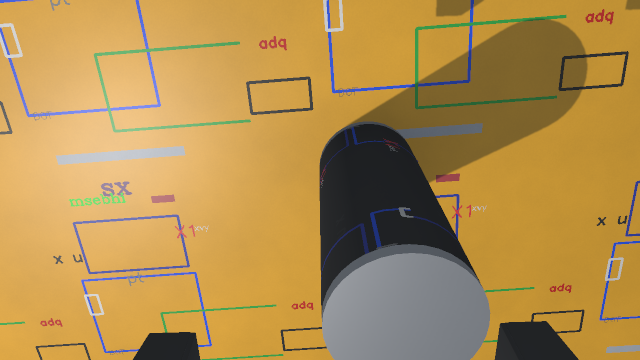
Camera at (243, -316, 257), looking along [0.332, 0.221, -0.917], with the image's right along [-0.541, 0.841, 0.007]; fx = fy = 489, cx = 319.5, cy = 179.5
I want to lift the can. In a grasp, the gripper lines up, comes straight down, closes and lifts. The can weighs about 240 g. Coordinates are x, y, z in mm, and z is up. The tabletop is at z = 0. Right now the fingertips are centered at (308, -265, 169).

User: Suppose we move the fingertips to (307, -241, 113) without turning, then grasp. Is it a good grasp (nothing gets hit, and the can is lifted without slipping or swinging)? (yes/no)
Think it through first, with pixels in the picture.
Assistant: Open fingertips: (300, 265) and (499, 258)
Their height above the table: 113 mm
Way in: clear.
The fingers overlap it by 21 mm from their tips.
Width at the pads: 52 mm
Once gripped, the pads press on it about 5° from head-on.
Weight: about 240 g
Center of mass: (380, 223), 10 mm horizontally from the middle of where it's gripped
The pads can hold that.
Answer: yes
